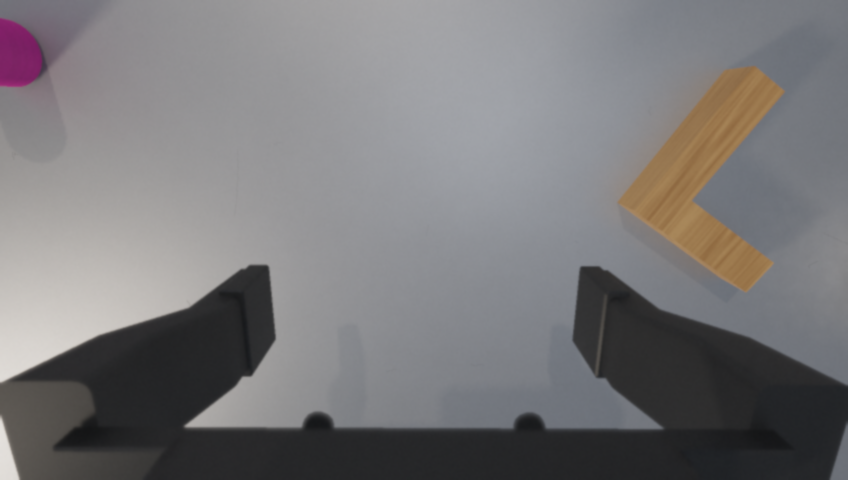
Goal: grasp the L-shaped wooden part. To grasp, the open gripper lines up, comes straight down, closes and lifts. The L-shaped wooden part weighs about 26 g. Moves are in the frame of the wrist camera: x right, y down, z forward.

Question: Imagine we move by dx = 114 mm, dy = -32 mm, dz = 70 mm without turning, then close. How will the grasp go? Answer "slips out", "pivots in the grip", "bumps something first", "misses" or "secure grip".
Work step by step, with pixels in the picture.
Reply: Open fingertips: (564, 215) and (768, 216)
Their height above the table: 9 mm
Way in: clear.
The fingers overlap it by 11 mm from their tips.
Width at the pads: 36 mm
Once gripped, the pads press on it about 20° from head-on.
Weight: about 26 g
Center of mass: (699, 190), 16 mm horizontally from the middle of where it's gripped
The pads can hold that.
Answer: secure grip
